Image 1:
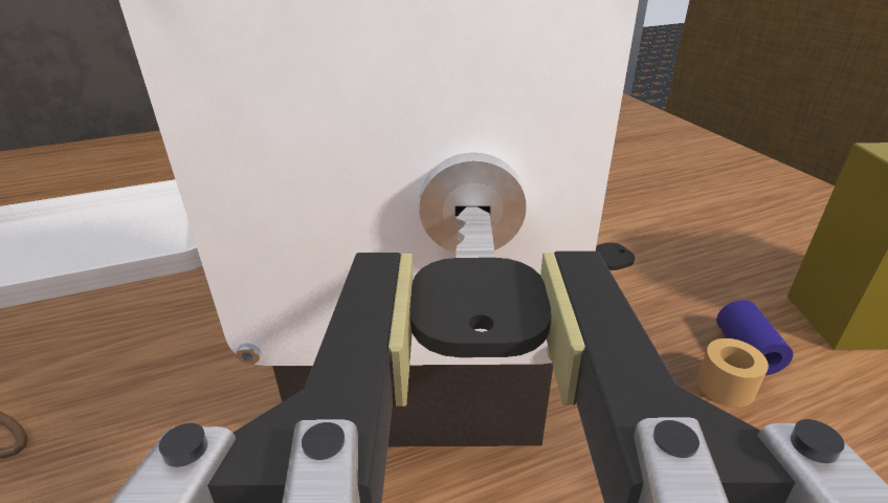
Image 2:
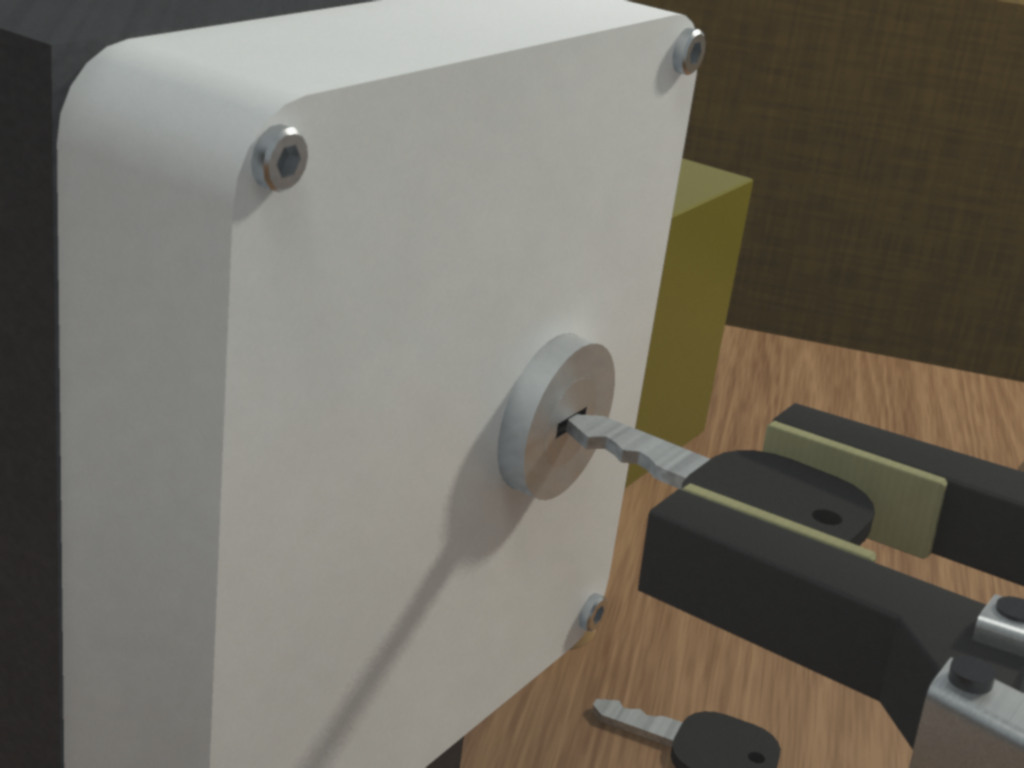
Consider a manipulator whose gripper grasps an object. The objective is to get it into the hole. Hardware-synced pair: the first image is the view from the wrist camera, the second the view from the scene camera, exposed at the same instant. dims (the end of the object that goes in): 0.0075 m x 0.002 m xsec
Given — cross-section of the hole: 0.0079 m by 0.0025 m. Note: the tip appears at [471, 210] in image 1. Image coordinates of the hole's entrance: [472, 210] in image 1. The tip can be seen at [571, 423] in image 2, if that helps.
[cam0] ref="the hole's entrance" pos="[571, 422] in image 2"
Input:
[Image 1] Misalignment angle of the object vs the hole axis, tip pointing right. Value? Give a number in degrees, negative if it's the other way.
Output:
0
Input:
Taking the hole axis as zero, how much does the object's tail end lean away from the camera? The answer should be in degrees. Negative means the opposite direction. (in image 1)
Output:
0
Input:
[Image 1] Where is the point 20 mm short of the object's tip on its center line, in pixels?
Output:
[475, 261]
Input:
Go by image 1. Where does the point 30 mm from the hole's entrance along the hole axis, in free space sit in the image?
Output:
[480, 293]
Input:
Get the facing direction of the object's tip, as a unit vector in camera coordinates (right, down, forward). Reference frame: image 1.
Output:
[0.00, -0.55, 0.84]
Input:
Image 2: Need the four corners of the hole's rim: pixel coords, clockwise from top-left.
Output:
[557, 423], [586, 406], [584, 421], [555, 439]
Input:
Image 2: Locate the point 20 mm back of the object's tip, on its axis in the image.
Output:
[694, 473]
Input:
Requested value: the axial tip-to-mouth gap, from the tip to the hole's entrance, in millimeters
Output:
0.2
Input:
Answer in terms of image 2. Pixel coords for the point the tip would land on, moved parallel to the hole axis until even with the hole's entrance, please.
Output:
[570, 422]
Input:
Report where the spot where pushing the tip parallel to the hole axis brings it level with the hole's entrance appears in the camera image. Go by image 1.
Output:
[471, 210]
